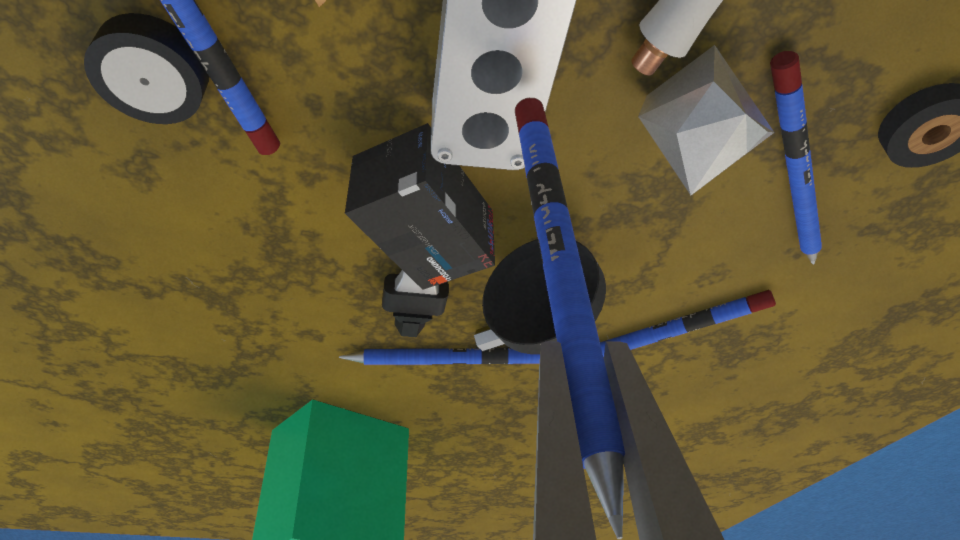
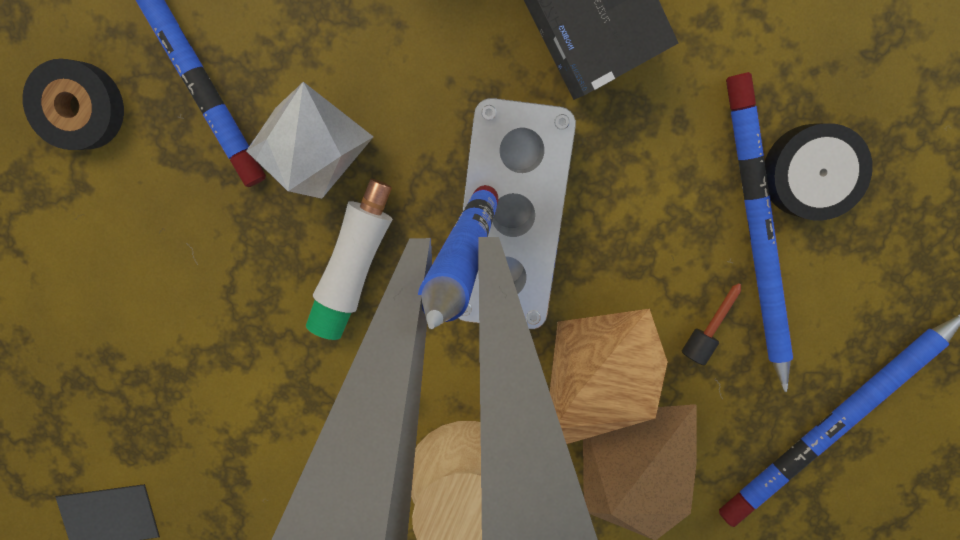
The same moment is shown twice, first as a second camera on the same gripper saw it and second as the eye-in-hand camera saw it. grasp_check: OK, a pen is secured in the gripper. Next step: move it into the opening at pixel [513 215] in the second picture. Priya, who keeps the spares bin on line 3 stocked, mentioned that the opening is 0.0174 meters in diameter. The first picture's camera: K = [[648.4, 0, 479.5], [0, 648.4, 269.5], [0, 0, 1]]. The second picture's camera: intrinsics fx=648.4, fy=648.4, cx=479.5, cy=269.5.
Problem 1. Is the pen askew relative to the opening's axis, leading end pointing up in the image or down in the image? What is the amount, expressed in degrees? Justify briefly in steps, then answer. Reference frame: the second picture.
Leading end at (485, 197)
50 mm back along its center line: (475, 222)
If it were straight, that would be at (483, 213)
The difference has a component of 9.4 px down in the image
At about 3.28 px/mm, that's 9.4 / 3.28 = 2.9 mm
Its rear end leans asin(2.9 / 50) = 3° that way, so its leading end points up in the image
Final answer: up, 3°
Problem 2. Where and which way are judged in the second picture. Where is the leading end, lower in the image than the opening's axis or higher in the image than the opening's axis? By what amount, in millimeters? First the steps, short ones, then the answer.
Leading end at (485, 197), opening at (513, 215)
Gap along the axis ≈ 8.8 mm
Pushed straight in, it lands at (485, 195)
Its miss has a component of 19.5 px up in the image
Scale that way ≈ 2.55 px/mm
Offset = 19.5 / 2.55 = 7.6 mm
Final answer: higher, 7.6 mm
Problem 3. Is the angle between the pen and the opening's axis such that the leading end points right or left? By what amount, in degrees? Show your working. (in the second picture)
Leading end at (485, 197)
50 mm back along its center line: (475, 222)
If it were straight, that would be at (483, 213)
The difference has a component of 8.5 px left
At about 3.3 px/mm, that's 8.5 / 3.3 = 2.6 mm
Its rear end leans asin(2.6 / 50) = 3° that way, so its leading end points right
Final answer: right, 3°
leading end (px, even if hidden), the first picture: (528, 108)
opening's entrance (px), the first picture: (496, 72)
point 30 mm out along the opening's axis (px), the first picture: (500, 132)
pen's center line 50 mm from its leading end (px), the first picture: (550, 211)
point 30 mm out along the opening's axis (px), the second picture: (515, 225)
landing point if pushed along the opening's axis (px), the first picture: (527, 91)
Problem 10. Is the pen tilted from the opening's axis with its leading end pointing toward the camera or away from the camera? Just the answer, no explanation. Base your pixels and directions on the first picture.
away
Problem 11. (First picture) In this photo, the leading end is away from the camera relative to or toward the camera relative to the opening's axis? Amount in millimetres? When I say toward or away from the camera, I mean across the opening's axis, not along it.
away, 9.0 mm
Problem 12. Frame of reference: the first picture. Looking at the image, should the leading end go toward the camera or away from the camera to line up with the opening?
toward
